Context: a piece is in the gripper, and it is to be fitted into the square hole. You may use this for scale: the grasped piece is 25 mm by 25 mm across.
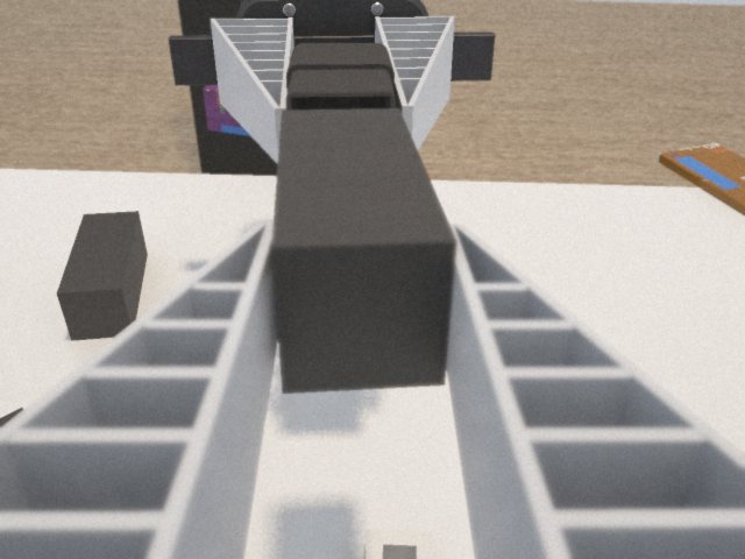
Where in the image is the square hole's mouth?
(341, 145)

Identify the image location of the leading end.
(341, 165)

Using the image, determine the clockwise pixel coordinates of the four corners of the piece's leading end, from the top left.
(281, 110), (399, 108), (395, 214), (288, 217)

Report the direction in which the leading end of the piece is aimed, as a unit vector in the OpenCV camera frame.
[-0.09, -0.51, 0.85]

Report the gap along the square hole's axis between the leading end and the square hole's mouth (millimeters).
30.2

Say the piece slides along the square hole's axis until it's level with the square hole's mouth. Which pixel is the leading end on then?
(341, 123)

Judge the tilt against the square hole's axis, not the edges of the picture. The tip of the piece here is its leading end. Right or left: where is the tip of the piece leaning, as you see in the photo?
left

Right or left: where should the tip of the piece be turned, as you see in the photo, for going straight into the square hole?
right

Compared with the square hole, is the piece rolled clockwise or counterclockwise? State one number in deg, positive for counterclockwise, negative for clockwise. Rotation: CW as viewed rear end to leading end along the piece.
-1

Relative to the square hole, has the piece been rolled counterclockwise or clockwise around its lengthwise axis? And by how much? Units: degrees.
1° clockwise

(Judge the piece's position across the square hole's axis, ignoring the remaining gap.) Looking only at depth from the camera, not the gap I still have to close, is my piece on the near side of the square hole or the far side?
It's on the near side.

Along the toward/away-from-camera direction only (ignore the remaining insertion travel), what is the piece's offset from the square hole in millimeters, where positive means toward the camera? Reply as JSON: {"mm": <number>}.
{"mm": 5.8}
